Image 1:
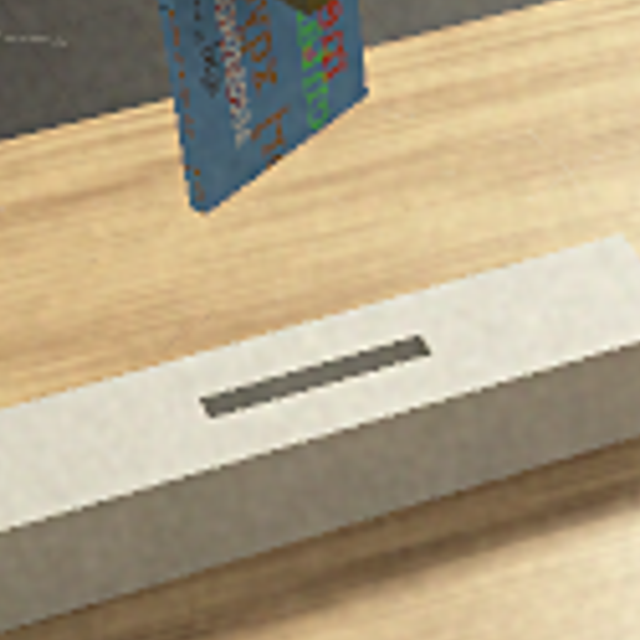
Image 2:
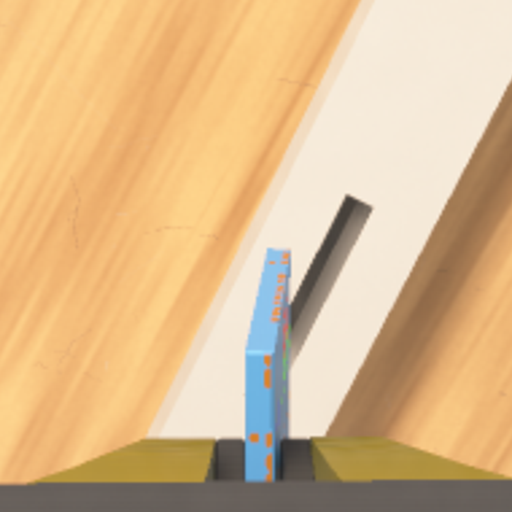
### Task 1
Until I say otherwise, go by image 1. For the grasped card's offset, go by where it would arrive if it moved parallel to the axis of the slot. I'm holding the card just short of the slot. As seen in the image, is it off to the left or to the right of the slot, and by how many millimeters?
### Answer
To the left, 2.6 mm
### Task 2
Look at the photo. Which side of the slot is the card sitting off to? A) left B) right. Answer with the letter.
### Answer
A
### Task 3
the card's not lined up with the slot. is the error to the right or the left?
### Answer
to the left
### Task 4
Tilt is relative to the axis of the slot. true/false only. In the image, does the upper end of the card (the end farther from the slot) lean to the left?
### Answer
true
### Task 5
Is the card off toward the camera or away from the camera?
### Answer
away from the camera
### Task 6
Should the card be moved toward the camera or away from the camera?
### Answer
toward the camera
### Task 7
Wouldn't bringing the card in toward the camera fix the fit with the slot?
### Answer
Yes
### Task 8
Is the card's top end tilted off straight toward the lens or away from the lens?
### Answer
Away from the lens, 2 degrees.
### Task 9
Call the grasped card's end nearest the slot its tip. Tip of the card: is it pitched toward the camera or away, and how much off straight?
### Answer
Toward, 2°
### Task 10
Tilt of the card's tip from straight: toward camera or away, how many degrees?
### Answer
Toward, 2°
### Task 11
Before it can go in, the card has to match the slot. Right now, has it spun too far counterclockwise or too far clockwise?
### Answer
counterclockwise
